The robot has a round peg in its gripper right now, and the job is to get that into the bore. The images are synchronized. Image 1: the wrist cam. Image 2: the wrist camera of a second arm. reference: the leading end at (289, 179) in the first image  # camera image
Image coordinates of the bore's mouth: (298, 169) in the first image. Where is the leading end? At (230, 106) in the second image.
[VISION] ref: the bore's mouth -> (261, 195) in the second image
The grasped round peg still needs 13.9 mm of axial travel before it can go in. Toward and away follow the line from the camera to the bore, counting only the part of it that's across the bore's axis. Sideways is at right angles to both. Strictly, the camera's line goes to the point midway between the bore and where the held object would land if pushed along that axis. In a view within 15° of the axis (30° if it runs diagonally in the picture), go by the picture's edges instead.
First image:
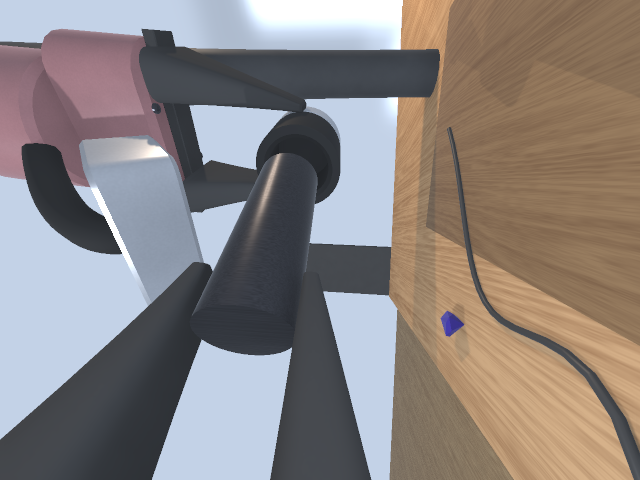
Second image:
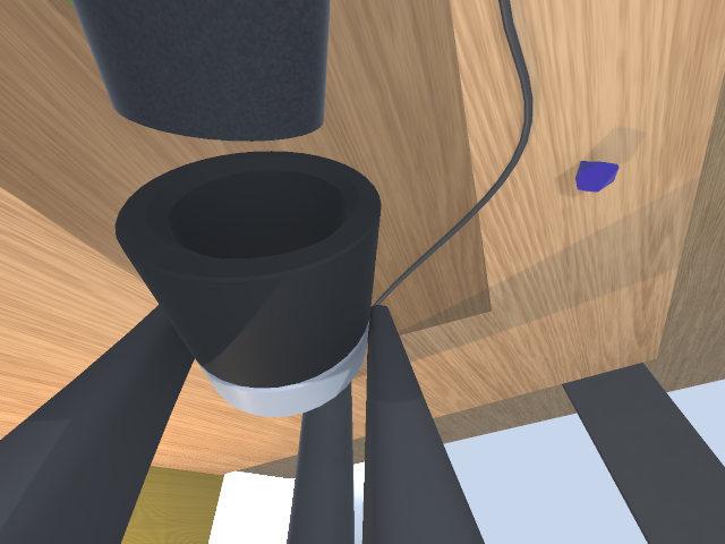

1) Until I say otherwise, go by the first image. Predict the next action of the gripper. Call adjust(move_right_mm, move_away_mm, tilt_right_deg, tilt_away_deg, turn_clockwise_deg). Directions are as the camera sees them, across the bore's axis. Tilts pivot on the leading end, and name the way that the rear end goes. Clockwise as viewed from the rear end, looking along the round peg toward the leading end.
adjust(2.0, 0.3, -2, -5, 0)

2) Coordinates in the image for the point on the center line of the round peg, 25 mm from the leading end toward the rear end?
(279, 215)

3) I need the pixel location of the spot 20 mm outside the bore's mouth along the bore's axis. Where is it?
(291, 188)

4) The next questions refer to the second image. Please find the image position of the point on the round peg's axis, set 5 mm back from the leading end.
(223, 60)

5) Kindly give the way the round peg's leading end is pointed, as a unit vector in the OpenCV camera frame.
[-0.17, 0.73, 0.66]

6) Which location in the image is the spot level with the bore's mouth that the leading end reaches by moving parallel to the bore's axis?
(252, 200)

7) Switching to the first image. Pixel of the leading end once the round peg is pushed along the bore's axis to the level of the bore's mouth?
(294, 167)

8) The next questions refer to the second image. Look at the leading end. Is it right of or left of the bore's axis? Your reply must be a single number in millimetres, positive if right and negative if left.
-1.6

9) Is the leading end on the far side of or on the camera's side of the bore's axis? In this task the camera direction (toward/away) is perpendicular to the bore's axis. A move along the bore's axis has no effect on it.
camera's side

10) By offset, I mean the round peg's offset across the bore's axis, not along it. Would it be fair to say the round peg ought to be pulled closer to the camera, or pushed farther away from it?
pushed
